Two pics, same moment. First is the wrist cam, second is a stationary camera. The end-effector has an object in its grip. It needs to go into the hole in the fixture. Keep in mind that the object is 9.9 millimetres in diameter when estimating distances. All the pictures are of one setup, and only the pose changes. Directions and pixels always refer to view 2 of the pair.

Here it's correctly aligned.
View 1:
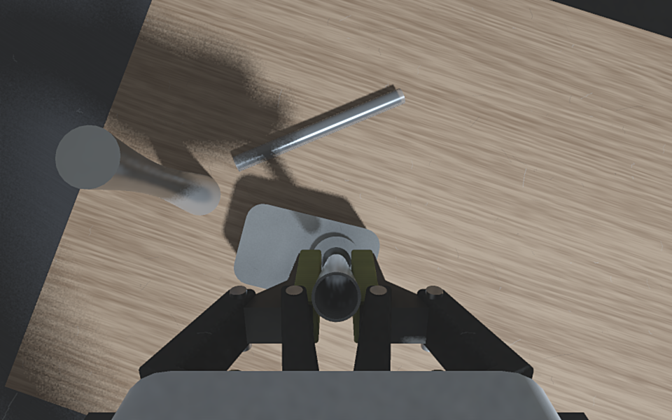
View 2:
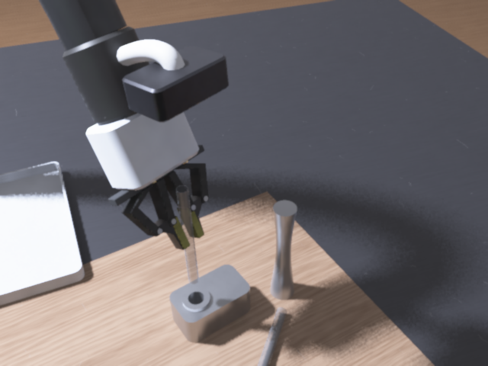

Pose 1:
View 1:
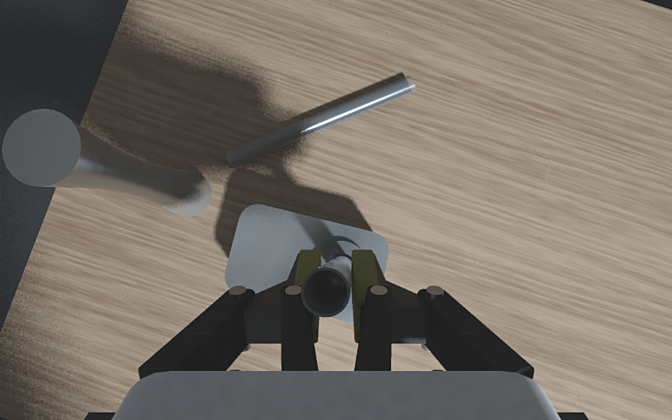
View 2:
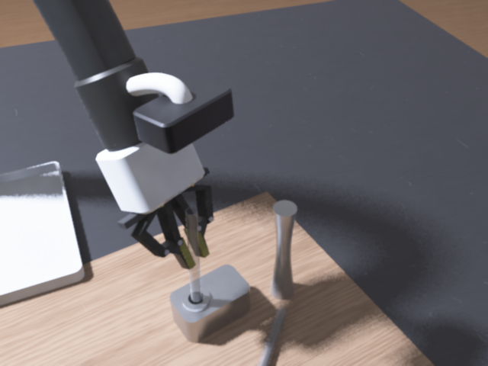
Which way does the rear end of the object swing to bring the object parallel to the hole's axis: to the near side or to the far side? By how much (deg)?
1° to the near side
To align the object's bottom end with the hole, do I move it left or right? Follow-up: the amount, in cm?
0.0 cm
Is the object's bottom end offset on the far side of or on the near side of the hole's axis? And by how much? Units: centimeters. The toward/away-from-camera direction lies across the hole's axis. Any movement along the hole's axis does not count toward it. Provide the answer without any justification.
0.2 cm to the near side
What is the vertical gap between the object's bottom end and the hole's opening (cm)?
0.2

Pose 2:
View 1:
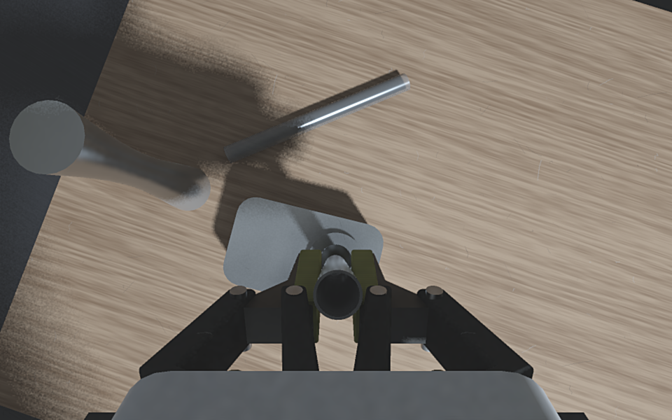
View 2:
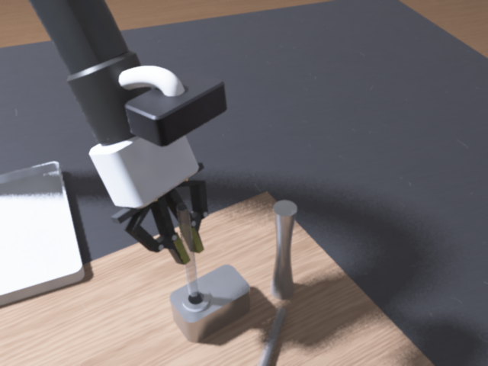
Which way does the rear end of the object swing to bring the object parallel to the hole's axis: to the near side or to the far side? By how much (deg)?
0°
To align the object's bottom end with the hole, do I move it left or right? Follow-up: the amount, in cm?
0.1 cm right
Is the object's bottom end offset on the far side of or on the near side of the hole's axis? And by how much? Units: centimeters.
0.2 cm to the far side
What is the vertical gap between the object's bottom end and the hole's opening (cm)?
0.7

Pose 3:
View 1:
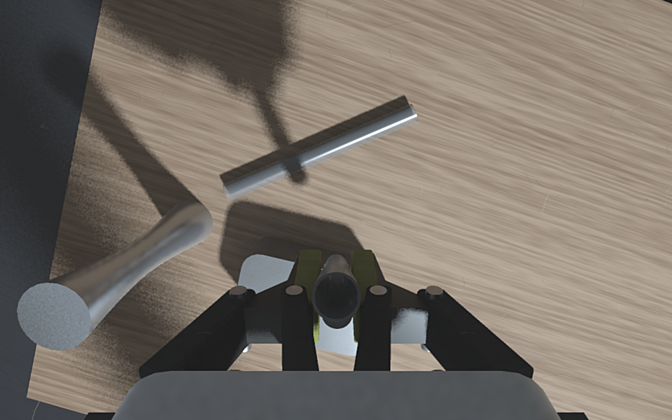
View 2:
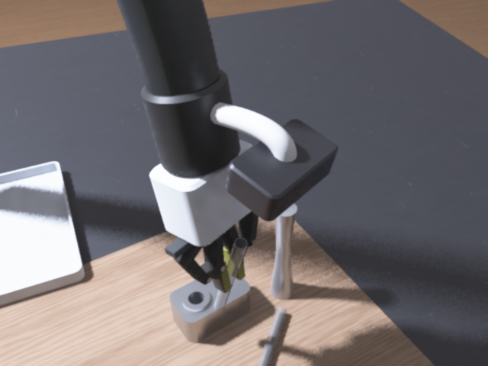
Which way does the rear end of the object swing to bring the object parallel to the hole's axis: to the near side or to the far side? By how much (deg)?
13° to the far side
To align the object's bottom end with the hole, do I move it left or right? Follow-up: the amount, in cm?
2.1 cm left
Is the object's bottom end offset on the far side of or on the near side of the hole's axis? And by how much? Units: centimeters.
2.4 cm to the near side
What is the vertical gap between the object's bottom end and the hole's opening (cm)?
1.3

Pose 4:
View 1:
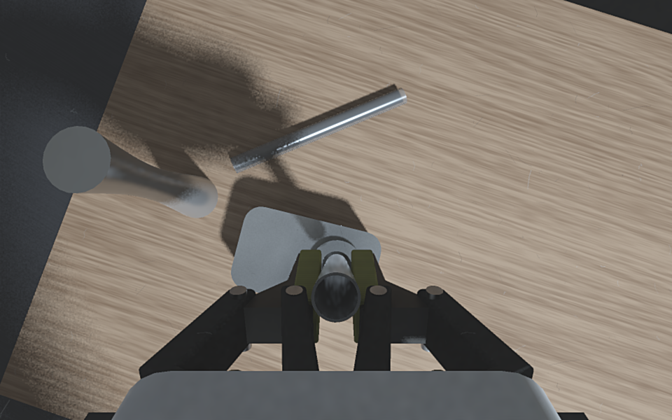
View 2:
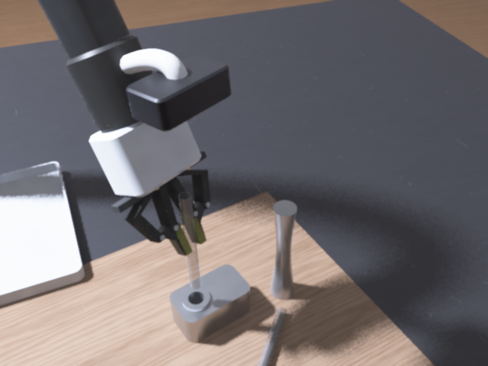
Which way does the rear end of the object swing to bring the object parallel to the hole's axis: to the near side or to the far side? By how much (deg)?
0°
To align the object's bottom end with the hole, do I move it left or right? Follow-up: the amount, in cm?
0.1 cm left
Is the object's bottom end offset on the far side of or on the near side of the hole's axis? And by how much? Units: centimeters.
0.2 cm to the near side
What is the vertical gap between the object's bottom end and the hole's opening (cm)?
2.1
